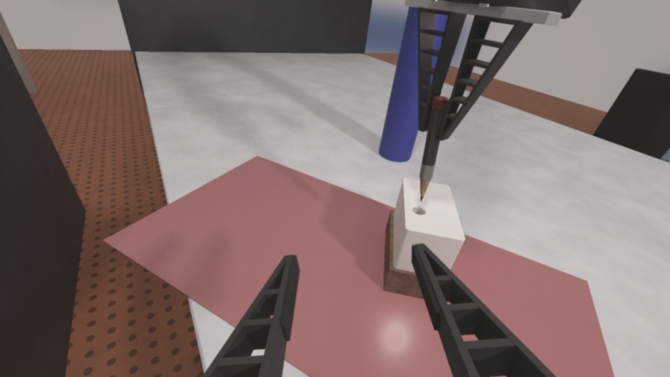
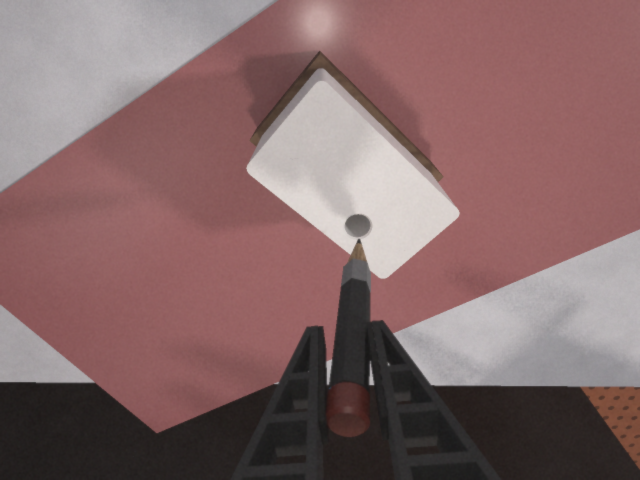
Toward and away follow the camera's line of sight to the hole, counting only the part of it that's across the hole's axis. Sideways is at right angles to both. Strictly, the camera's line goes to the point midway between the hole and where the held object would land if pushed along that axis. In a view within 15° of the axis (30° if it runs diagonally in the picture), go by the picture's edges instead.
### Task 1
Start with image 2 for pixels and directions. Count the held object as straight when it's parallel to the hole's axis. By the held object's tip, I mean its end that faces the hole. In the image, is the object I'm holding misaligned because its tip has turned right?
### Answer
Yes
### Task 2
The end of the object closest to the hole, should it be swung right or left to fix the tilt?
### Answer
It should be swung left.
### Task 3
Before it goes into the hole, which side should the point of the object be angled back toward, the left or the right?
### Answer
It should be angled back toward the left.
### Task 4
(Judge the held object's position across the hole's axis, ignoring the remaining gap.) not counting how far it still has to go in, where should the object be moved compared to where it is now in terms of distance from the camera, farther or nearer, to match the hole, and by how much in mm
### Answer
nearer, 0.9 mm
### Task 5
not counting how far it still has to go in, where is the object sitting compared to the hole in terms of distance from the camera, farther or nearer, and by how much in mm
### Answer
farther, 0.9 mm
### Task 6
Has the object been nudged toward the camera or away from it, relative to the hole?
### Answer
Away from it
